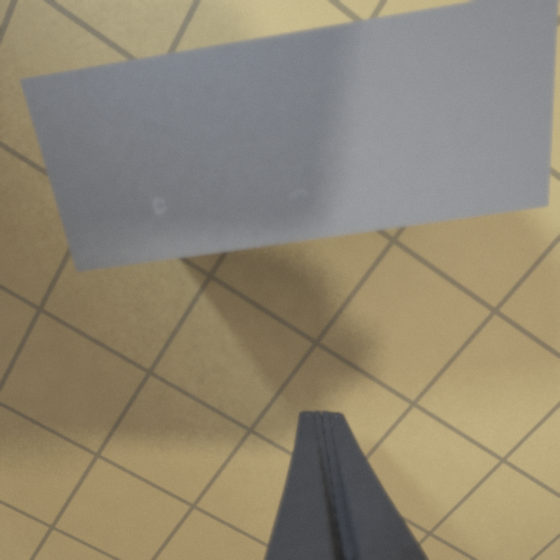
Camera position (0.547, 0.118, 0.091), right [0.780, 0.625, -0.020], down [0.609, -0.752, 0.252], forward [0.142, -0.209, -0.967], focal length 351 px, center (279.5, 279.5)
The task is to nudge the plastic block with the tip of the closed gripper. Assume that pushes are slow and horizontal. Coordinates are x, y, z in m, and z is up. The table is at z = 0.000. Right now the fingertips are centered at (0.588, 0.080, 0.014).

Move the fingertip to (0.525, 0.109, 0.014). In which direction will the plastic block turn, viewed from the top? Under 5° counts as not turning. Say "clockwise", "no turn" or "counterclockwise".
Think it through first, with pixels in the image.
The push goes from (320, 418) to (176, 155).
In the image, it goes mostly up.
The center of mass is at (290, 157).
The push's line passes left of the center of mass.
Pushing up, left of the center of mass, turns it clockwise.
Answer: clockwise

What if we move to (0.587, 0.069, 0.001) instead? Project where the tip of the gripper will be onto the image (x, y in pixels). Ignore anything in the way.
(287, 413)

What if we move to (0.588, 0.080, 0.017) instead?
(321, 426)
